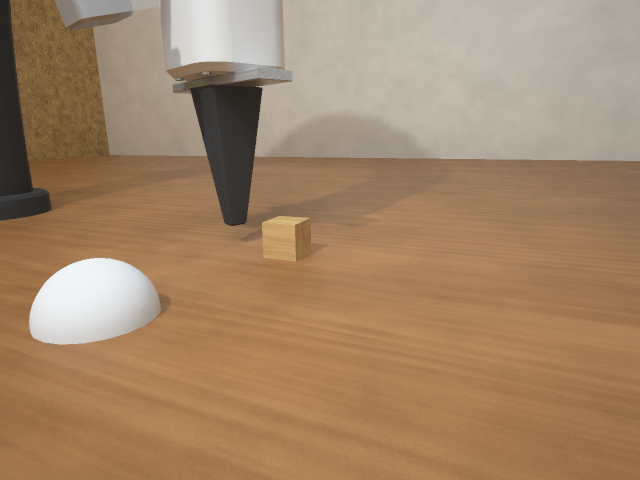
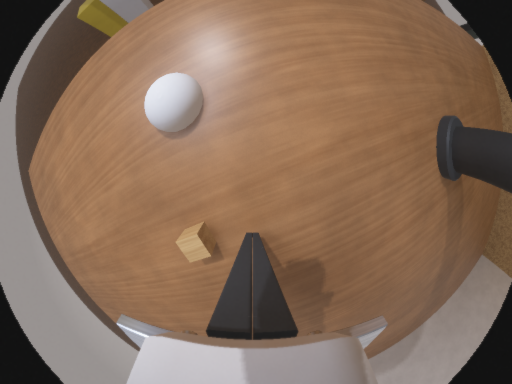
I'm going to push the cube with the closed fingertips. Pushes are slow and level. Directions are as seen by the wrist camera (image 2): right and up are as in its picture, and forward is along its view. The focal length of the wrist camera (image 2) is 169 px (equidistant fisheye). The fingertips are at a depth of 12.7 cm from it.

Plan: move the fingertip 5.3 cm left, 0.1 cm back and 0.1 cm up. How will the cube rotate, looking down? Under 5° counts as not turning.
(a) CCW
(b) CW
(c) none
a

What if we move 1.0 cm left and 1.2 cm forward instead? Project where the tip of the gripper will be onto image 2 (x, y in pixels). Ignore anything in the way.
(241, 234)

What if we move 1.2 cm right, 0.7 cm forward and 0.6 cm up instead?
(267, 228)

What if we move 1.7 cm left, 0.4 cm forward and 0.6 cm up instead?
(231, 229)

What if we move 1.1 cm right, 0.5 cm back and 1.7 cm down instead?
(267, 260)
